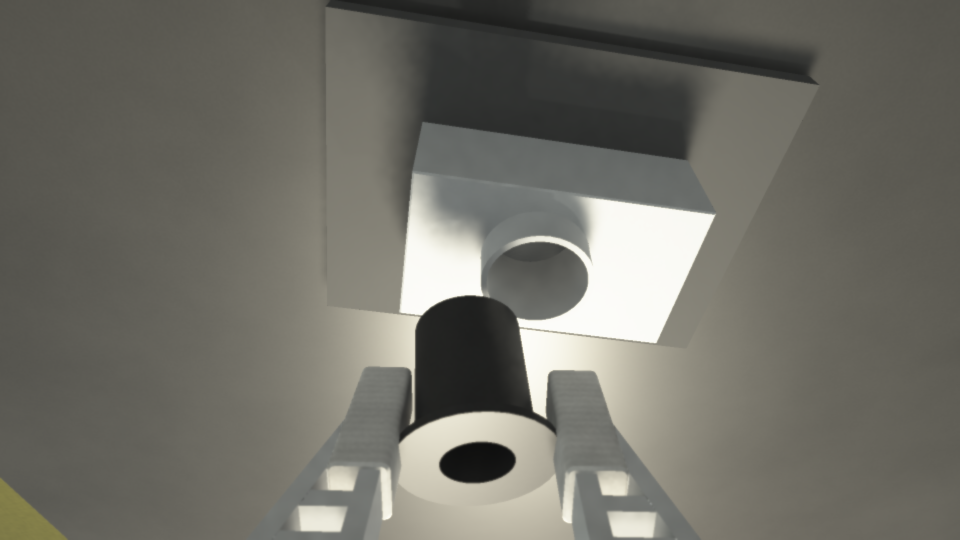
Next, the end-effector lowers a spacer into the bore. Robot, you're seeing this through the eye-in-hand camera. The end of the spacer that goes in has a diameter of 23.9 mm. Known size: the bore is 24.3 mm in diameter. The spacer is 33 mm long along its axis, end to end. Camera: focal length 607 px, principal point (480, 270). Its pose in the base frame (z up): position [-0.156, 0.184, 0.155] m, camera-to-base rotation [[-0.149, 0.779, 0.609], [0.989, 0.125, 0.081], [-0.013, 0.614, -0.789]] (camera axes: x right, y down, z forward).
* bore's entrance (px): (537, 283)
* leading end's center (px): (467, 332)
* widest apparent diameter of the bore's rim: 102 px
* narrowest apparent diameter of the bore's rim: 78 px
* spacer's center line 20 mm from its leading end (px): (473, 404)
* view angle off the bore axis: 39.3°
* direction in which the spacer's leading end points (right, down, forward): [-0.07, -0.66, 0.75]
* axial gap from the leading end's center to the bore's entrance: 11.4 mm
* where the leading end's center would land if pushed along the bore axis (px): (468, 300)
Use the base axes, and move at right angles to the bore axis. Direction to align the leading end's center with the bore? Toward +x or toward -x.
-x
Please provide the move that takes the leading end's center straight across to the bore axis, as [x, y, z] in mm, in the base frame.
[-7.9, 15.4, 0.0]
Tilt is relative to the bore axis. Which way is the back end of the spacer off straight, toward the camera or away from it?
Away from the camera, by 3.7°.
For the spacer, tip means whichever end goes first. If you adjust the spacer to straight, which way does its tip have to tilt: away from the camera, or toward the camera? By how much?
Away from the camera, 3.7 degrees
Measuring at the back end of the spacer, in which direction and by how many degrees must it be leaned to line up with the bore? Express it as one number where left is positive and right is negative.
+4.8°
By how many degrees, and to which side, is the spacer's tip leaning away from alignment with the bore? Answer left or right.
4.8 degrees, left
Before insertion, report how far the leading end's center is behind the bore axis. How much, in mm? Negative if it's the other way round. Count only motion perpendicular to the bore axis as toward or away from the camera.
4.8
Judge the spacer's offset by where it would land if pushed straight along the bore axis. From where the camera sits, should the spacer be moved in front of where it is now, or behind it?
in front
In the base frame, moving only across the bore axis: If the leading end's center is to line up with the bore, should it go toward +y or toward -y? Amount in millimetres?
15.4 mm +y
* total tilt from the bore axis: 6.0°
